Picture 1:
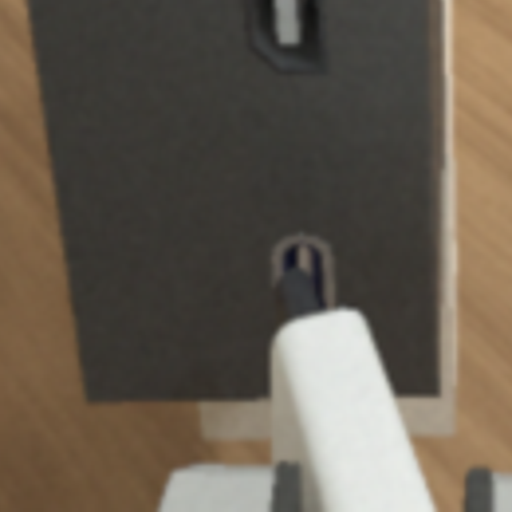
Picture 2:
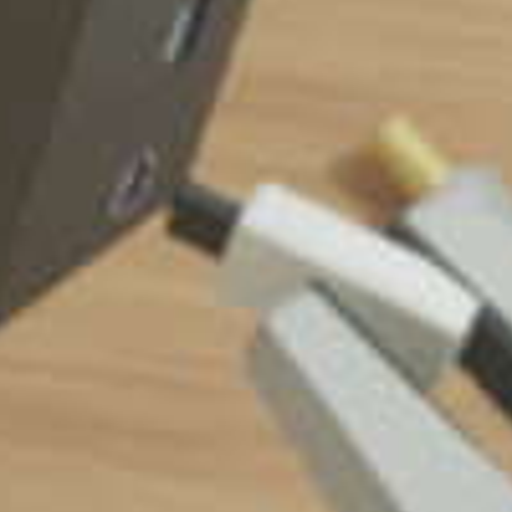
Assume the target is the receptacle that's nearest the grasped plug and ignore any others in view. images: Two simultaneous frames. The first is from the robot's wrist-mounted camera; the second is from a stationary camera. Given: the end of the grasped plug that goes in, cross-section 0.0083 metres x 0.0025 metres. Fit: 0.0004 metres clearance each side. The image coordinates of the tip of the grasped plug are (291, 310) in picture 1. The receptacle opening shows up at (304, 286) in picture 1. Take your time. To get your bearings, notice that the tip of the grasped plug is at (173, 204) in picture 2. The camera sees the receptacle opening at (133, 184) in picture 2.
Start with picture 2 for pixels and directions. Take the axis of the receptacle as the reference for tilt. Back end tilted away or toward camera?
away

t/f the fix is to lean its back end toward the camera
true

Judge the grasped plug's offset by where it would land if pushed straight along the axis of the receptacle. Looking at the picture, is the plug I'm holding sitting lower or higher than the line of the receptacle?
higher

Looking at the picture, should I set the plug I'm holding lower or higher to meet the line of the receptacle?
lower

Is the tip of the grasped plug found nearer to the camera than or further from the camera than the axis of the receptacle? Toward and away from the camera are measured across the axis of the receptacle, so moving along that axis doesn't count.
Nearer

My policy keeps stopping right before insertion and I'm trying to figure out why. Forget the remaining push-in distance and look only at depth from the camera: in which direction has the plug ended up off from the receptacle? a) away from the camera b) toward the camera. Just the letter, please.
b

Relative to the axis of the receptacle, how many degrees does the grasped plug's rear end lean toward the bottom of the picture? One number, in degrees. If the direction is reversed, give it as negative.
-18
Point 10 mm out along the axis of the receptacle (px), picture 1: (290, 400)
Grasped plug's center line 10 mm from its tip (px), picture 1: (327, 421)
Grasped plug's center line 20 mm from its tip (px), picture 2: (356, 296)
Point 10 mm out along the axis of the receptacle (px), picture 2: (203, 253)
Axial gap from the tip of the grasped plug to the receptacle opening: 5 mm
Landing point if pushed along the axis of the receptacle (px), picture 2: (137, 169)
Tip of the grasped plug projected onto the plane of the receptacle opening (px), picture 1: (298, 255)

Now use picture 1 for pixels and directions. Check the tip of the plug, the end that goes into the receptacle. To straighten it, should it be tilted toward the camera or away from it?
Toward the camera
